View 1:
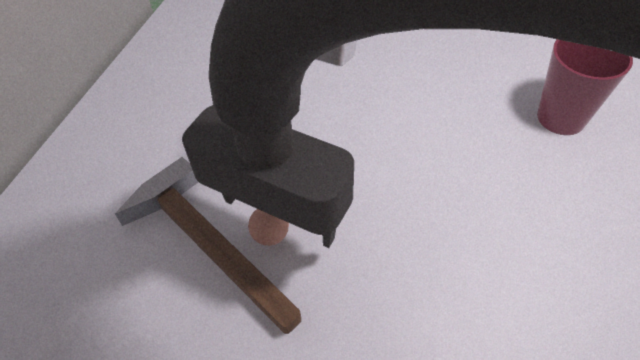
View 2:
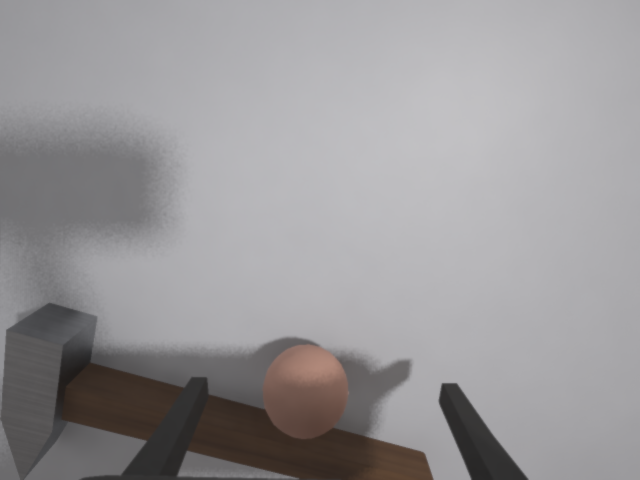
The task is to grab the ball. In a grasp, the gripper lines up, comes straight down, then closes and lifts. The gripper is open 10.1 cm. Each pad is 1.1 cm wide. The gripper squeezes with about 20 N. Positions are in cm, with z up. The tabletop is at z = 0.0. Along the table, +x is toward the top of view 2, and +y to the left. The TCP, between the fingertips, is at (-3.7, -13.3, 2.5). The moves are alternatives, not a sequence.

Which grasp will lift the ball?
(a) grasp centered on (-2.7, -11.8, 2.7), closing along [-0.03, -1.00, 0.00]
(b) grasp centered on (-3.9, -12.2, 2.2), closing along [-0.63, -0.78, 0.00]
(b)

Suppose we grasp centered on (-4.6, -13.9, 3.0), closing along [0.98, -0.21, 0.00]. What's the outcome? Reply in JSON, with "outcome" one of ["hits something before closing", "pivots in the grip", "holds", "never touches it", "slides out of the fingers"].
{"outcome": "slides out of the fingers"}

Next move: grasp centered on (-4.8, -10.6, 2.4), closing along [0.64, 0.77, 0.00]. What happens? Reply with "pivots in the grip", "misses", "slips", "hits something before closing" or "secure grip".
slips

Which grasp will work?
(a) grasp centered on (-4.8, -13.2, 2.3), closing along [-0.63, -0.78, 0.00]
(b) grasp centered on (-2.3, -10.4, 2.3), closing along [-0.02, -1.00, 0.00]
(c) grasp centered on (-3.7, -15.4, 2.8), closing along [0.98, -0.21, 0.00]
(a)

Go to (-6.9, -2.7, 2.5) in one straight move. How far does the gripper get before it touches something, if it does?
About 4.5 cm

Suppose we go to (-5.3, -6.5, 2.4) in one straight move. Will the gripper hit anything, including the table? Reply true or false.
true
